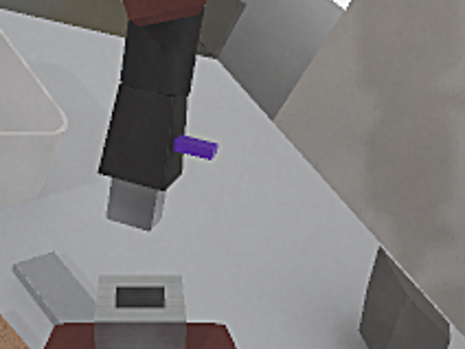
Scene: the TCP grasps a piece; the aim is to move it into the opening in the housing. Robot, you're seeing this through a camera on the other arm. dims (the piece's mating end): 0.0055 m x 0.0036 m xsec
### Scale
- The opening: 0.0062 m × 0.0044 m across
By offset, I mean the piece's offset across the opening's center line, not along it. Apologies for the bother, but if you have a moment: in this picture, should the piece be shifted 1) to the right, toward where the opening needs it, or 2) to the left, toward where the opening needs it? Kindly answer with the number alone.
1
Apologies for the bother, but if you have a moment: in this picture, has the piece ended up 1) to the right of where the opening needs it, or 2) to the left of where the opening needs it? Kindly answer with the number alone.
2
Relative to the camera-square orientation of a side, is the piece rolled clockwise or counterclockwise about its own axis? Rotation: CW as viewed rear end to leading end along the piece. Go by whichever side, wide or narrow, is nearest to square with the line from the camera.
clockwise
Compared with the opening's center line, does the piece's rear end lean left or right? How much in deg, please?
right, 8°
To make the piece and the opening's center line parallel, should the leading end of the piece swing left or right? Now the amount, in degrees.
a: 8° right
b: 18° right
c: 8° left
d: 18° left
a
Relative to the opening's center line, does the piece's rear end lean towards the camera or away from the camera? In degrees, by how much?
away, 6°
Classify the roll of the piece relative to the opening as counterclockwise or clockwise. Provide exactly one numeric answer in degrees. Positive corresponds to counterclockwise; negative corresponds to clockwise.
-21
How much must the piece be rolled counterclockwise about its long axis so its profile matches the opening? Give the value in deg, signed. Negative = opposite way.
21
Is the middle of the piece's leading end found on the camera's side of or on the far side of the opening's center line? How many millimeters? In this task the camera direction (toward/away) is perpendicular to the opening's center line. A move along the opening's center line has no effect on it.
camera's side, 1.2 mm
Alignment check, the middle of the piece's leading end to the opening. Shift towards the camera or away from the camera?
away
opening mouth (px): (140, 296)
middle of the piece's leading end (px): (133, 220)
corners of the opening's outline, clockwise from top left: (116, 286), (164, 286), (165, 308), (114, 308)
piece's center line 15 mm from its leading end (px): (153, 92)
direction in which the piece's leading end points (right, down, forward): [-0.14, 0.92, 0.36]
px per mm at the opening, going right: 7.9
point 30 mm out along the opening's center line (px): (140, 63)
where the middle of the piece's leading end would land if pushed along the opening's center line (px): (134, 302)
